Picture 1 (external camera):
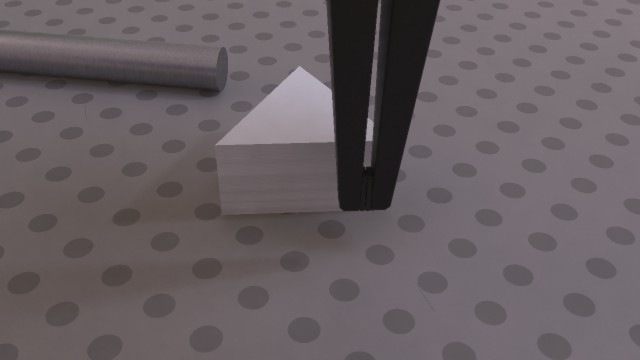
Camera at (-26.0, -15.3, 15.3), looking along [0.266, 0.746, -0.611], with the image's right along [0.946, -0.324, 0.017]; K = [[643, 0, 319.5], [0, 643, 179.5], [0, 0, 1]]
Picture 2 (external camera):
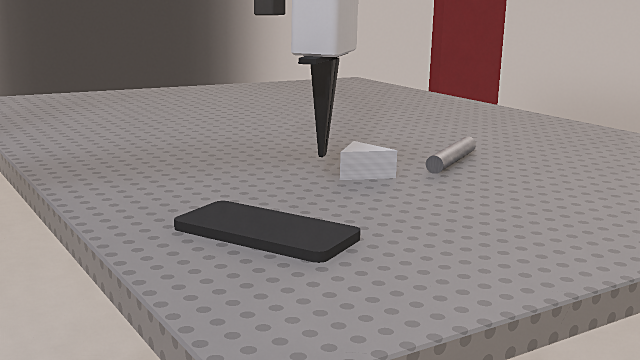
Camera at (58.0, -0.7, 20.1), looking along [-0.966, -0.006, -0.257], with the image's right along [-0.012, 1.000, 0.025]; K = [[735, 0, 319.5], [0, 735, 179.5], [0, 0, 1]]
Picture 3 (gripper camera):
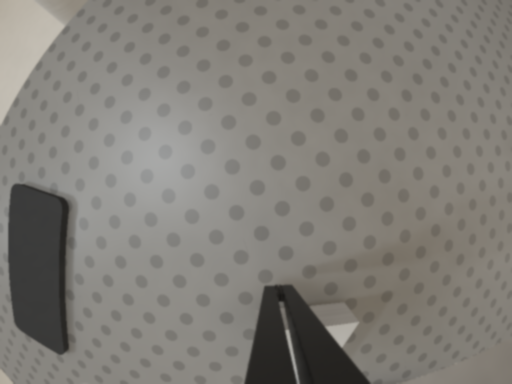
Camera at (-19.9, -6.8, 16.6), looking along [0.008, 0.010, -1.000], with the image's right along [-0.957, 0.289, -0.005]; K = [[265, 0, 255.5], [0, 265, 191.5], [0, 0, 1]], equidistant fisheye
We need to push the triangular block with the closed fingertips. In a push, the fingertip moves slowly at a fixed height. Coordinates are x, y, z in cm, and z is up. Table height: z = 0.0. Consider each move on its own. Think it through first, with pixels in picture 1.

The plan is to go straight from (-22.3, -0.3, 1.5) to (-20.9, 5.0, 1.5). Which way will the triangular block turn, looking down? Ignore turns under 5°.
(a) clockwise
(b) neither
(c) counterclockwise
Center of mass: (304, 148)
Path: (272, 226) to (270, 131)
Looking along the push, its line passes 1.2 cm left of the center of mass.
Pushing on the left turns it clockwise.
Answer: a

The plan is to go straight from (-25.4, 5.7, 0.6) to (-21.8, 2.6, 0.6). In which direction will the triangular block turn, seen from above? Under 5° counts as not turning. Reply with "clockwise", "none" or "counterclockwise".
Center of mass: (304, 148)
Path: (154, 160) to (263, 190)
Looking along the push, its line passes 1.8 cm right of the center of mass.
Pushing on the right turns it counterclockwise.
Answer: counterclockwise
